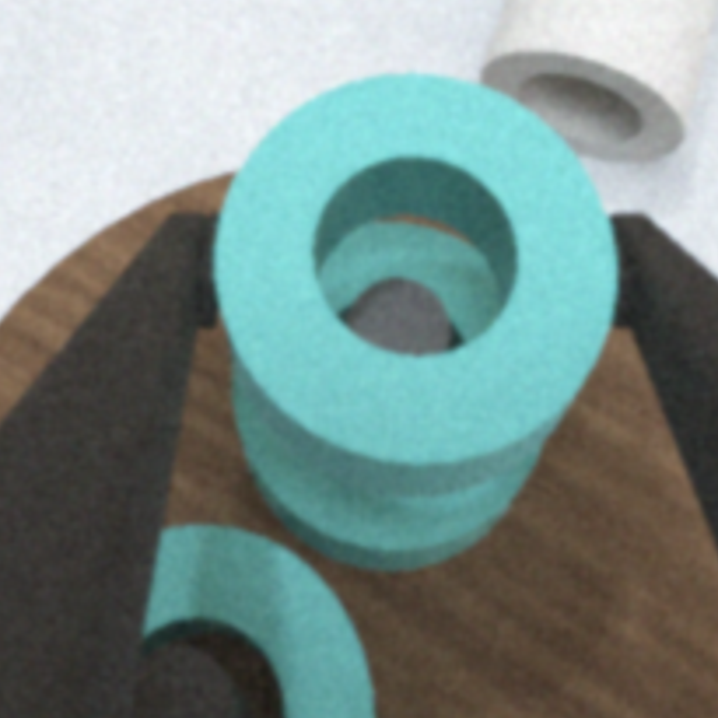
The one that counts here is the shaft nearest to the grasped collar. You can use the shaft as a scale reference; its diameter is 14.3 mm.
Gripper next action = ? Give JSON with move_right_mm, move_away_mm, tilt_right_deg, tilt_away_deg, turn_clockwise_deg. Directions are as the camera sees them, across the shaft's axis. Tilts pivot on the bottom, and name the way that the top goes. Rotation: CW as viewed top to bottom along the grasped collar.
{"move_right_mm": -0.8, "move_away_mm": -2.0, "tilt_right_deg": 0, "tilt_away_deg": 0, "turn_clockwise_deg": 0}

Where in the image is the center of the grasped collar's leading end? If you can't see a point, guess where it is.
(407, 304)

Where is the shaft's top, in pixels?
(398, 327)

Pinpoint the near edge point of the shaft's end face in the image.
(390, 379)

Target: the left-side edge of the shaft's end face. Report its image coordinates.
(347, 318)

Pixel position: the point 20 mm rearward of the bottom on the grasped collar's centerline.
(414, 255)

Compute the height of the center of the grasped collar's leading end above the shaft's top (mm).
4.5 mm

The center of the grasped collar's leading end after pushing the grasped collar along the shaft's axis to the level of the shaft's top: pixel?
(405, 314)
